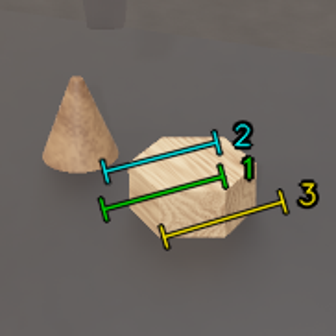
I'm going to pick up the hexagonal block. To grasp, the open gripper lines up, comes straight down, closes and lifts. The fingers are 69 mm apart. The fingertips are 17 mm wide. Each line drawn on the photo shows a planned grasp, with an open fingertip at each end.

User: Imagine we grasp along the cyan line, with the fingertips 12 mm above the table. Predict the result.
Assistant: A finger catches its edge, and pushes it aside.
